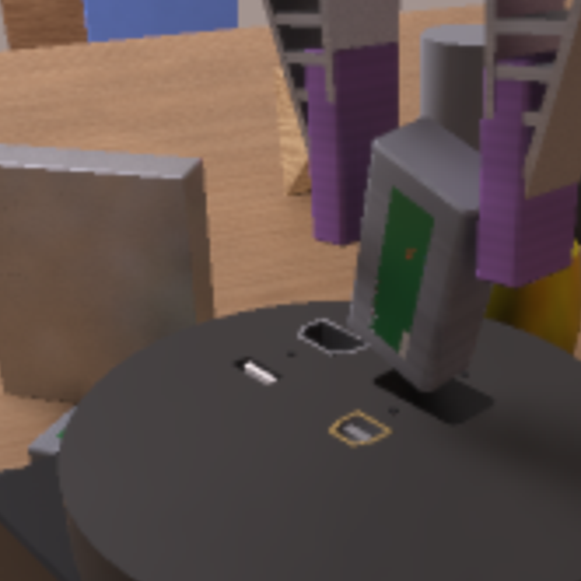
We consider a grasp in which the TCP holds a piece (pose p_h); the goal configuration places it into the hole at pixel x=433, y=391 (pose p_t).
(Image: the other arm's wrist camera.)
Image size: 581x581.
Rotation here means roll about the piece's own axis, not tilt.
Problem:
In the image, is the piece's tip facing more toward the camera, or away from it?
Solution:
Away
